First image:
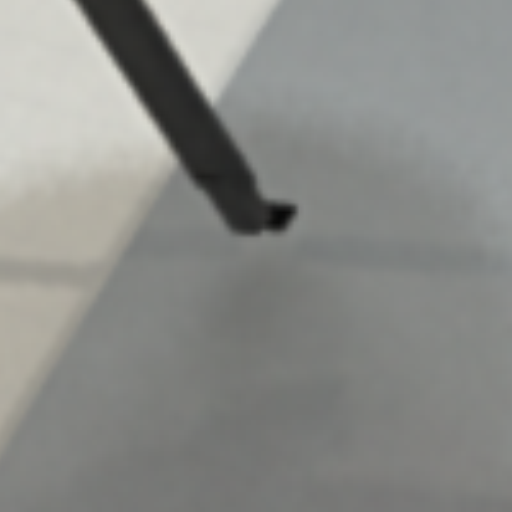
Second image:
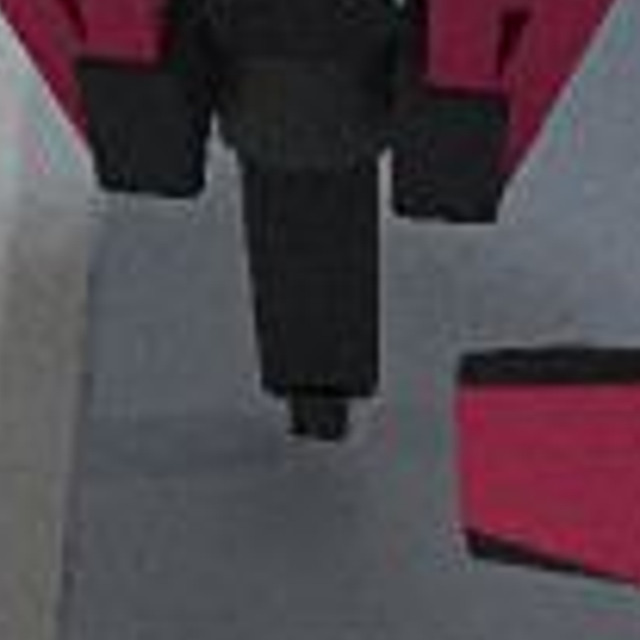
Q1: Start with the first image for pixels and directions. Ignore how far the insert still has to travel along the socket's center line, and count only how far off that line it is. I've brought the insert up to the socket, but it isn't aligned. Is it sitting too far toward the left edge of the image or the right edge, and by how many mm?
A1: The left edge, 3 mm
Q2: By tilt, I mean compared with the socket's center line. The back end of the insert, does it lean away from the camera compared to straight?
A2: No
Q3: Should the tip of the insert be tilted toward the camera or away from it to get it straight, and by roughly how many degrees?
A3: Toward the camera, 4°
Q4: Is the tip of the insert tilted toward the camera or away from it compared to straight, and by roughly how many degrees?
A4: Away from the camera, 4°
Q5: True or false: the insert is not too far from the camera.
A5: True
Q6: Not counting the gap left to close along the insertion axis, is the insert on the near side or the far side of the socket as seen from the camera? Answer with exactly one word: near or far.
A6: near
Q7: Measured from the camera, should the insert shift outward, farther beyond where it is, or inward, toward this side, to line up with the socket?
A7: Outward
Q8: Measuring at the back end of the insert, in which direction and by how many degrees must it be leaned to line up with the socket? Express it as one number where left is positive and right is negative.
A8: -11°
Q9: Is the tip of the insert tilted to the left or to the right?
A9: The tip is tilted to the right.
